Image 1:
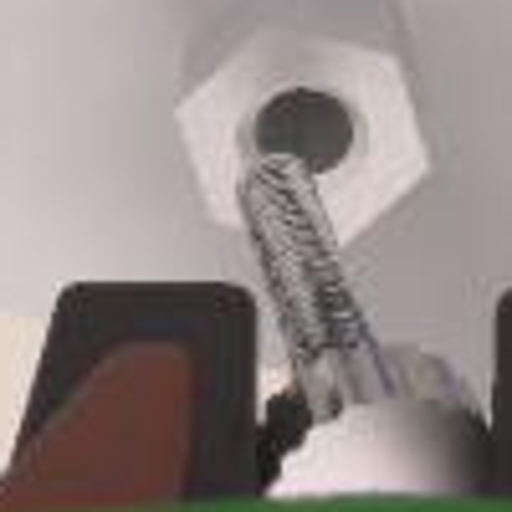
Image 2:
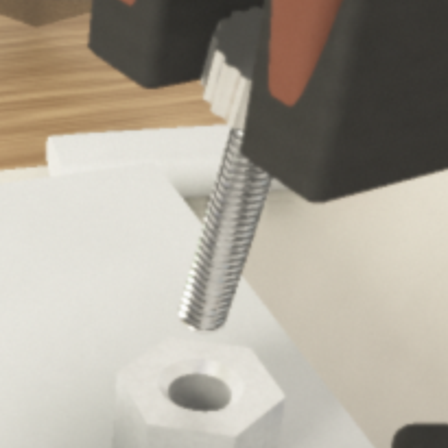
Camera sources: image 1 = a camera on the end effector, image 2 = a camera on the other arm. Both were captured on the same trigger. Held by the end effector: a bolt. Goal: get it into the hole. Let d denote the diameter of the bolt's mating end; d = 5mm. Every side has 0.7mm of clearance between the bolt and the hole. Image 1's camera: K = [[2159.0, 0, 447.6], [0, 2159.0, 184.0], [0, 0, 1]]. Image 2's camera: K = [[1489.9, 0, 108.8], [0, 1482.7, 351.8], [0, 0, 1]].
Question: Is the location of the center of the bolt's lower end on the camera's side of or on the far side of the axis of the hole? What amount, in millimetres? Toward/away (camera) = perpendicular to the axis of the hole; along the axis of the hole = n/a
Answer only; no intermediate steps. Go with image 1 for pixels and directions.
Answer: 0.4 mm to the camera's side
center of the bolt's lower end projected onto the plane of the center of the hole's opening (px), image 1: (278,132)
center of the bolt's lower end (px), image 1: (273,186)
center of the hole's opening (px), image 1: (303,140)
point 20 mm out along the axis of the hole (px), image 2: (218,213)
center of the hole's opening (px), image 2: (200,384)
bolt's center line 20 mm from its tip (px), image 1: (338,363)

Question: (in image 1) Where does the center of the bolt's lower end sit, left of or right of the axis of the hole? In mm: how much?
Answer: 1.6 mm left

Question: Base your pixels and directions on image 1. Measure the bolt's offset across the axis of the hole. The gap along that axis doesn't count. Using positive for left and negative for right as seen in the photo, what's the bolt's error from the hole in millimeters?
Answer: +1.6 mm
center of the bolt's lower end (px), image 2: (201,317)
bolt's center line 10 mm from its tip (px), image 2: (224,243)
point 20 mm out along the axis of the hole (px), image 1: (290,306)
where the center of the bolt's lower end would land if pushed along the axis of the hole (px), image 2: (195,374)
